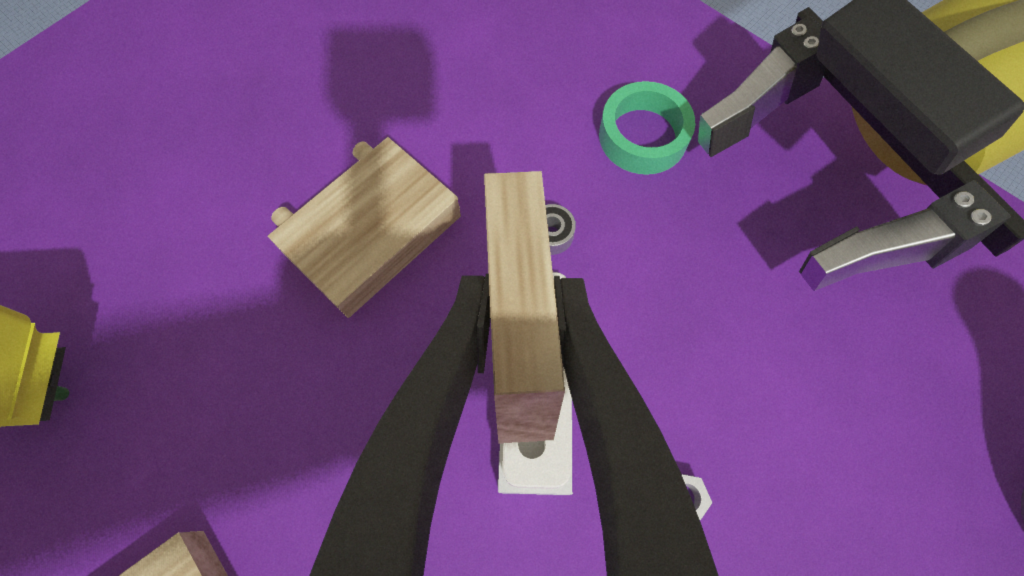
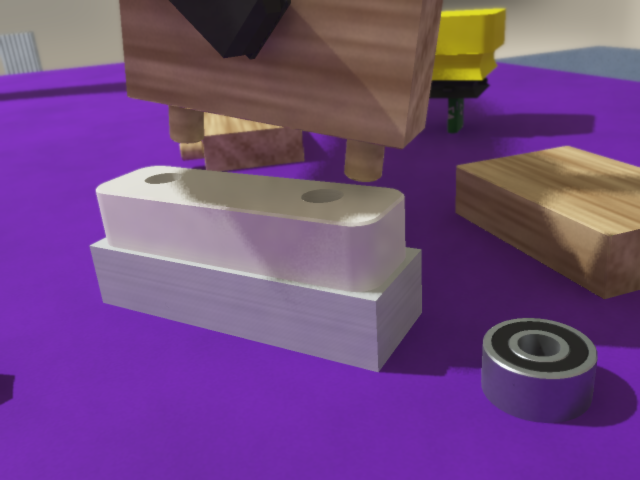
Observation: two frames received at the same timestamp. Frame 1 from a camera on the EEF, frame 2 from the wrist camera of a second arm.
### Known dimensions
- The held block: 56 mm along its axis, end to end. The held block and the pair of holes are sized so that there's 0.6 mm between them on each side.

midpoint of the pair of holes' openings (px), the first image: [533, 377]
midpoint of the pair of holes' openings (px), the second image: [236, 186]
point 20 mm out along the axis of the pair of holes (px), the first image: [534, 364]

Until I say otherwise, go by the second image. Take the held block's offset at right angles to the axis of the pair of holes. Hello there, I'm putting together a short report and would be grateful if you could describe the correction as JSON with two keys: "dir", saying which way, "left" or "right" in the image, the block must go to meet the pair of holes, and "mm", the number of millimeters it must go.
{"dir": "left", "mm": 8.8}
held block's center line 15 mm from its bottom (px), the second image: [271, 94]

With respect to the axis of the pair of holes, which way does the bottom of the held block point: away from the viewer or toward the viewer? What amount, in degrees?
5° away
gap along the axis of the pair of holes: 6.5 mm
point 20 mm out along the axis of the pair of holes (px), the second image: [226, 103]
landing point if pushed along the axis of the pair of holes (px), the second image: [272, 182]
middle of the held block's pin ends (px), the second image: [270, 156]
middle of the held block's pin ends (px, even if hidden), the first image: [518, 353]
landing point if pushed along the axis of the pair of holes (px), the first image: [518, 357]

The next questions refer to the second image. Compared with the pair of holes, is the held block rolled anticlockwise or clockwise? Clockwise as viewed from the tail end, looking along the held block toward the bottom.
anticlockwise

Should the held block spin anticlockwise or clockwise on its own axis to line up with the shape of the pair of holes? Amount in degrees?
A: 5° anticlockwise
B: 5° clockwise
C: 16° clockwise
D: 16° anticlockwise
B

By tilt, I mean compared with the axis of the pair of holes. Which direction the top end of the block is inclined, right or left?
It is inclined to the right.

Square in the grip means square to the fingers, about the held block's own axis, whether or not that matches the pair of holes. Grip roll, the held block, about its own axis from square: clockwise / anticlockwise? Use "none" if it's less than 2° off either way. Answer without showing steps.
anticlockwise

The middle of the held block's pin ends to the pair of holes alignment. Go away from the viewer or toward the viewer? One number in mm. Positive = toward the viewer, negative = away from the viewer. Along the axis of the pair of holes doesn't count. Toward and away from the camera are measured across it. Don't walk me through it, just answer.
0.1

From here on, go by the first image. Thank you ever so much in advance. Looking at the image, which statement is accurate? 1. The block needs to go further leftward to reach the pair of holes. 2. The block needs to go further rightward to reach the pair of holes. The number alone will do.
2

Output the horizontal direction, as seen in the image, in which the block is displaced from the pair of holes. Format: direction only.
left
